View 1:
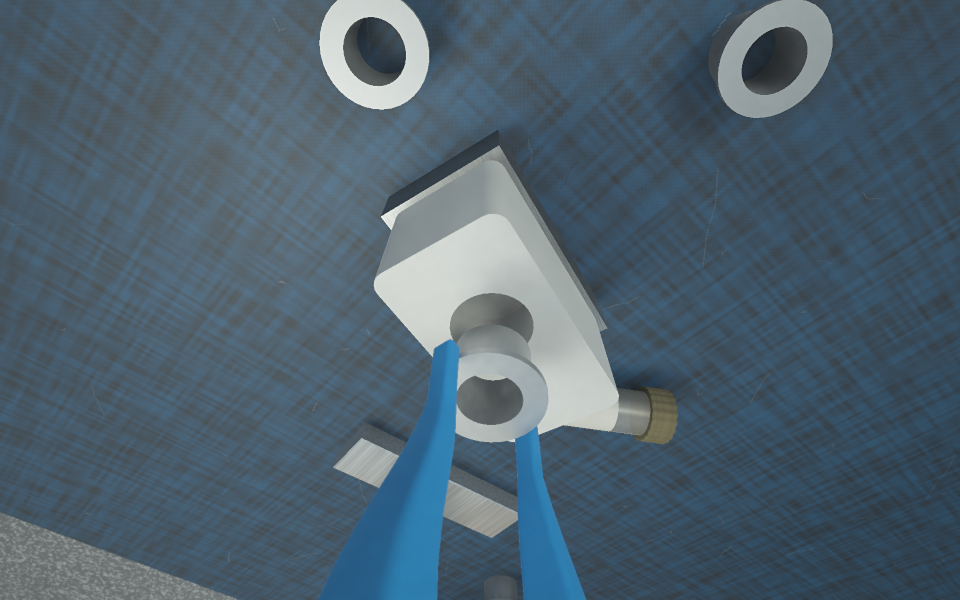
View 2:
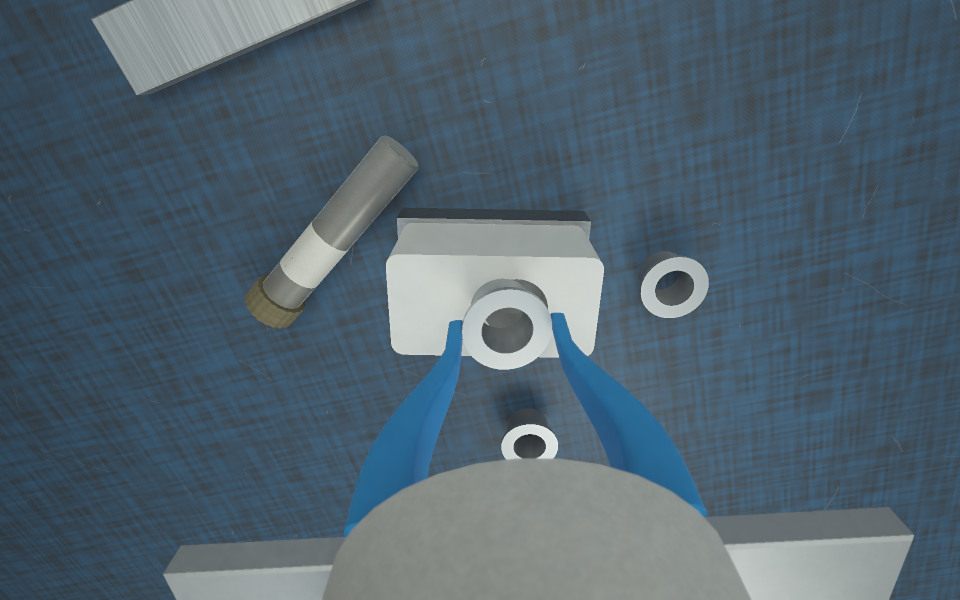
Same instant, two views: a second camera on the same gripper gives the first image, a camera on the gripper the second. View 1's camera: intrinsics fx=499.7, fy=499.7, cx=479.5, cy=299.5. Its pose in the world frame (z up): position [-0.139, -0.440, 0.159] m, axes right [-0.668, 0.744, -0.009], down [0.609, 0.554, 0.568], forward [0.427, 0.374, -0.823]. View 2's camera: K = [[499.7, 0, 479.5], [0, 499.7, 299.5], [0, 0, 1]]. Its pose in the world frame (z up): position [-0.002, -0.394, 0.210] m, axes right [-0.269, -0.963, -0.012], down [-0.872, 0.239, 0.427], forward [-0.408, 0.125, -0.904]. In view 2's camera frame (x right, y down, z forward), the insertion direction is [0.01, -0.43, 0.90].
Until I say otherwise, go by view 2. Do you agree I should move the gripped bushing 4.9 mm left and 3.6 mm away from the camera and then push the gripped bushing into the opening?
No. That move goes the wrong way. Tilt the gripped bushing's back end 5° left, pivoting on its leading end. Shift the gripped bushing 4.9 mm right and 3.6 mm away from the camera. Then slide it straight in.
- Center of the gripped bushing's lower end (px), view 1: [492, 356]
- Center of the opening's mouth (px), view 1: [491, 327]
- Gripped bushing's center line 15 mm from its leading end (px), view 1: [489, 394]
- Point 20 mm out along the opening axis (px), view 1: [492, 379]
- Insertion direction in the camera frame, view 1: [0.01, -0.57, 0.82]
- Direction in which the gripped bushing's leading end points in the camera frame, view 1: [0.06, -0.51, 0.86]
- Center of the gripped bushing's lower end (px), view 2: [501, 306]
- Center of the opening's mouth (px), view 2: [515, 308]
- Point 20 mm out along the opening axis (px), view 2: [518, 337]
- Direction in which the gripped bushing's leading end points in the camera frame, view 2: [-0.08, -0.42, 0.90]
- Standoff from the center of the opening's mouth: 4.8 mm
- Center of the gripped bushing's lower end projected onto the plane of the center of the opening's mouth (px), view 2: [500, 300]
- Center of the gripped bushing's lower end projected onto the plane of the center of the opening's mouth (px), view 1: [492, 345]
